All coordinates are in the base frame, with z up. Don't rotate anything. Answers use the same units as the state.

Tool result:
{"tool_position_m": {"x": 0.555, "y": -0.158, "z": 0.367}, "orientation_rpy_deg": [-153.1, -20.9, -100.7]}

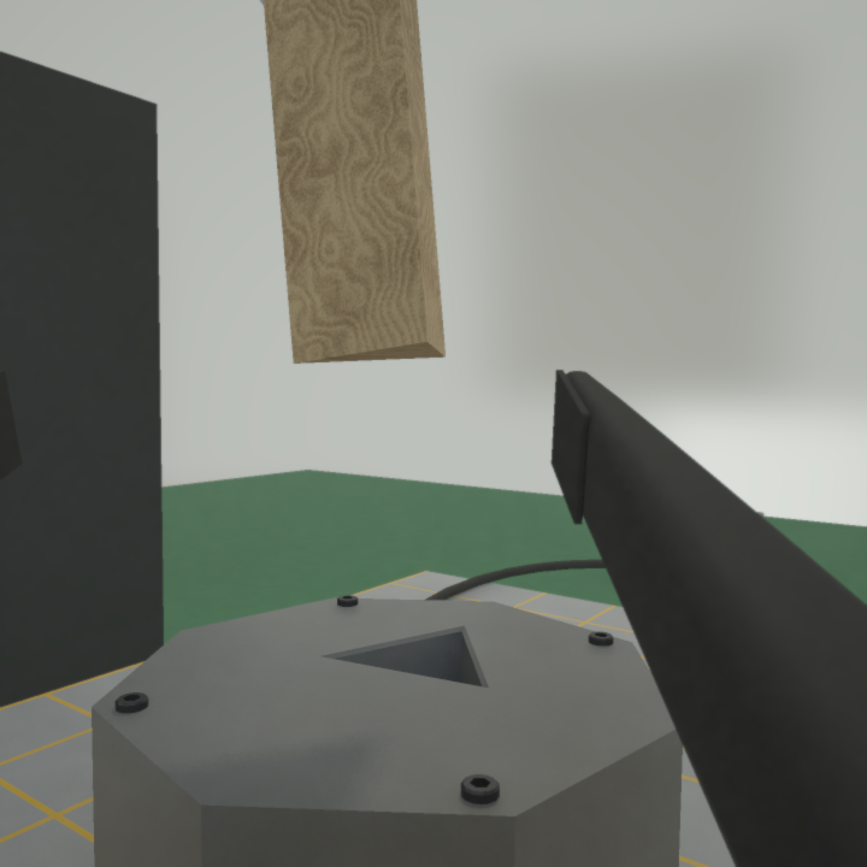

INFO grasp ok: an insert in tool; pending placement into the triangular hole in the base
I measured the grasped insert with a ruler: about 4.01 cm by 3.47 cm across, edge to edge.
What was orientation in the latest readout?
[-153.1, -20.9, -100.7]
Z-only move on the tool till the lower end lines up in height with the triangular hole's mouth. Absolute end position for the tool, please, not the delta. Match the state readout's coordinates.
{"x": 0.555, "y": -0.158, "z": 0.293}
